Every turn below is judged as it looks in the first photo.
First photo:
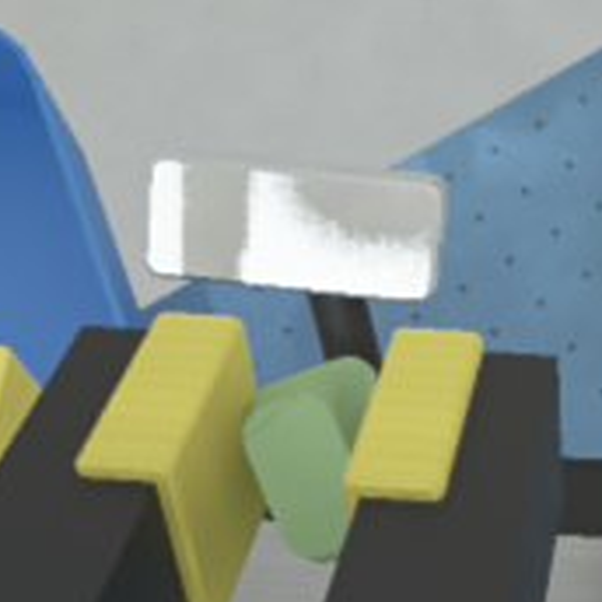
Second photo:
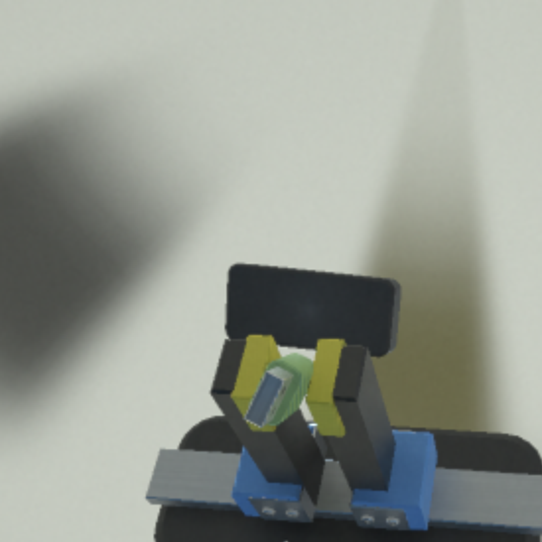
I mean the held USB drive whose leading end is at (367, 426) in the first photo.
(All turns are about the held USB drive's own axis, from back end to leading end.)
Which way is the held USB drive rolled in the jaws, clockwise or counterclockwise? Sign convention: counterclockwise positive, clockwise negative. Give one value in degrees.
25
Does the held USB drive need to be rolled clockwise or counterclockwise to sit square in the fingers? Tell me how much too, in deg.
Clockwise, 25°
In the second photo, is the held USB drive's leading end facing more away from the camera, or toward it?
Toward
